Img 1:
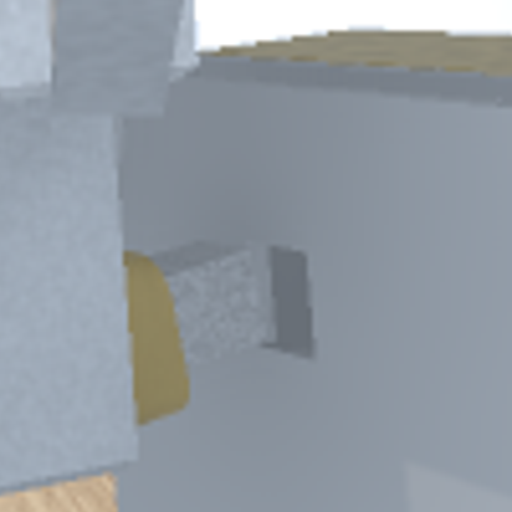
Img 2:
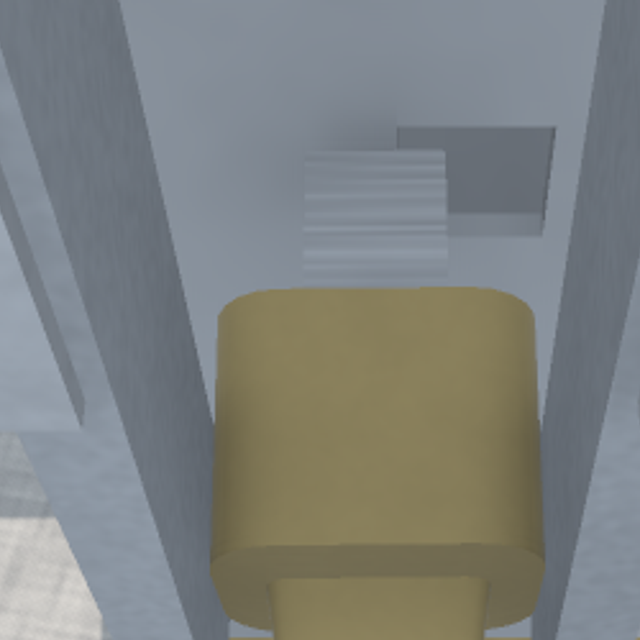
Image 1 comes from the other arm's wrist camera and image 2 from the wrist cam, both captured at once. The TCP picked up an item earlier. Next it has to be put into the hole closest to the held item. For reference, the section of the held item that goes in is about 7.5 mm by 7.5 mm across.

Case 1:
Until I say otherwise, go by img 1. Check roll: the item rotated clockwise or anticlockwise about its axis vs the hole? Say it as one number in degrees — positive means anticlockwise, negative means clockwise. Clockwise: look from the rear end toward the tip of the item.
0
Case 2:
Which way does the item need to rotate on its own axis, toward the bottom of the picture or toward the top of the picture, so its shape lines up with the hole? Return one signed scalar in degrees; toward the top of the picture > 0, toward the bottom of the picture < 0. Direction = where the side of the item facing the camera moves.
0
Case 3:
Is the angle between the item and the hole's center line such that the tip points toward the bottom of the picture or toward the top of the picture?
Up
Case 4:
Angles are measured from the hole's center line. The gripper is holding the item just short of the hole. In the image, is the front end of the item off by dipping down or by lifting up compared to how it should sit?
up
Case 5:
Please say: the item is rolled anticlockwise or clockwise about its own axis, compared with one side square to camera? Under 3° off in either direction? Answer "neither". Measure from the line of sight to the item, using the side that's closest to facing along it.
Clockwise
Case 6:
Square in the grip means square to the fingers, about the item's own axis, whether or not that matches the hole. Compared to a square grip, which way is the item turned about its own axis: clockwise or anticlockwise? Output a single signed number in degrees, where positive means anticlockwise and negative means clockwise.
0
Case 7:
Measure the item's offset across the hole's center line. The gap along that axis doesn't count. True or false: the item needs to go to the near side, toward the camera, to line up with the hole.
True
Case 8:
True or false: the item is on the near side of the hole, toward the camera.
False
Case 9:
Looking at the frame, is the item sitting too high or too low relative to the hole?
Too high
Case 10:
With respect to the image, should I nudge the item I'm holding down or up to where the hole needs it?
down
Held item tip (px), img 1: [235, 288]
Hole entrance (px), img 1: [281, 299]
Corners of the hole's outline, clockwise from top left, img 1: [248, 240], [306, 252], [315, 361], [257, 344]
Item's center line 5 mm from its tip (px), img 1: [183, 305]
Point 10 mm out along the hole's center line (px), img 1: [171, 321]
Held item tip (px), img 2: [376, 192]
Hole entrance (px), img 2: [473, 184]
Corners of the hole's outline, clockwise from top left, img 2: [397, 126], [556, 126], [542, 237], [398, 237]
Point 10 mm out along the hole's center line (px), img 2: [476, 329]
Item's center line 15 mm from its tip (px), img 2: [378, 435]
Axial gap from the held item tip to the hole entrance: 1 mm
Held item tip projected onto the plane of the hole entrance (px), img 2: [376, 180]
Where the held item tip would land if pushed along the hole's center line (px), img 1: [244, 286]
